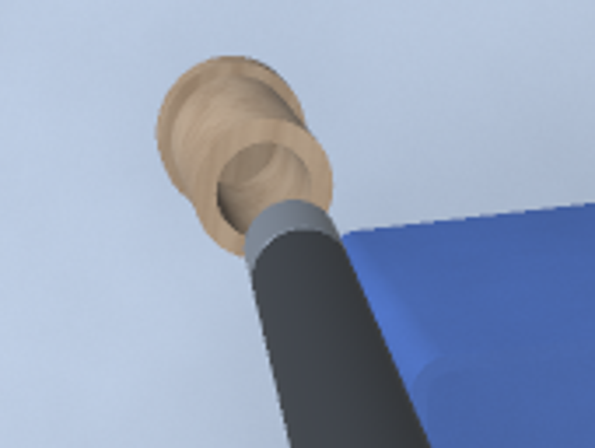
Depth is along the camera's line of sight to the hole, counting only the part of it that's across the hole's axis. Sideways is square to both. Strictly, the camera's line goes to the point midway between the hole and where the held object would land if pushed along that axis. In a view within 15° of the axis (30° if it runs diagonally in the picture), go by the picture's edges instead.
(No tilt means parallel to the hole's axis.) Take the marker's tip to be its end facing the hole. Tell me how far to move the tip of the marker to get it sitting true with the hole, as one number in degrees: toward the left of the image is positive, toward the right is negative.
4°
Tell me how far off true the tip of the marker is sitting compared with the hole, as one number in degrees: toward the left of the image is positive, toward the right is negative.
-4°
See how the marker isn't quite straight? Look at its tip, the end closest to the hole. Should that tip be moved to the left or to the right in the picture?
Left
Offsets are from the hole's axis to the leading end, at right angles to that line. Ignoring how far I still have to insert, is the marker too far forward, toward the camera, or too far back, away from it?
It's too far back.
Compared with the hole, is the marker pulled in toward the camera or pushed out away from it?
Pushed out
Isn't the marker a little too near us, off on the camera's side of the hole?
No
